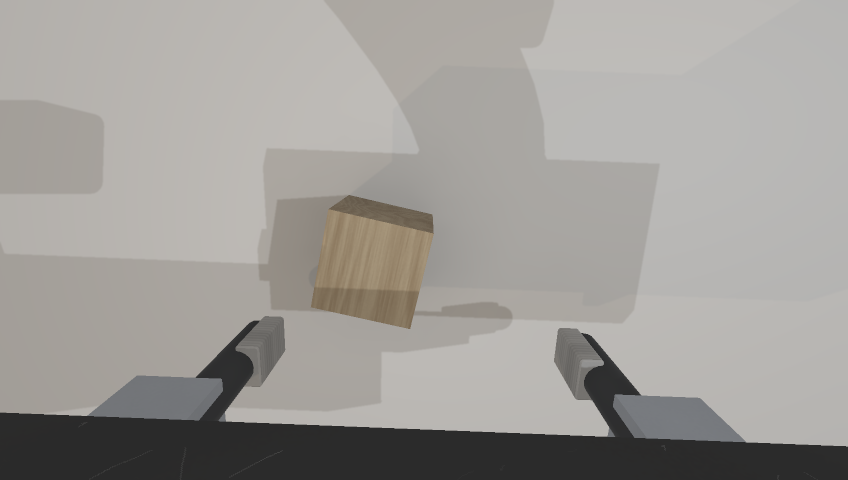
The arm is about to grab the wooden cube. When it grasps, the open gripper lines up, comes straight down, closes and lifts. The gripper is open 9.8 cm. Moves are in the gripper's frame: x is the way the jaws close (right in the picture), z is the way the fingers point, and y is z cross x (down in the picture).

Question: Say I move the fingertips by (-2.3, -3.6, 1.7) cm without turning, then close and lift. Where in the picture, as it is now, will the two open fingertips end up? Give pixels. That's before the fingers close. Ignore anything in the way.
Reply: (235, 224) and (492, 234)

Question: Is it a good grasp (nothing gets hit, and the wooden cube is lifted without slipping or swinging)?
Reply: Yes

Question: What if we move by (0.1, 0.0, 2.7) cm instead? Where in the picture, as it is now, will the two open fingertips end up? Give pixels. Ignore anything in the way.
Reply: (310, 304) and (538, 313)

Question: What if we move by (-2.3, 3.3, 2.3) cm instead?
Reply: (253, 377) and (477, 386)

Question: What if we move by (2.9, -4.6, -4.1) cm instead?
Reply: (338, 240) and (754, 257)

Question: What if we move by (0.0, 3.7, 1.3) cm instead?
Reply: (300, 400) and (534, 410)

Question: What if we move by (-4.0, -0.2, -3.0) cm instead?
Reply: (108, 372) and (448, 385)
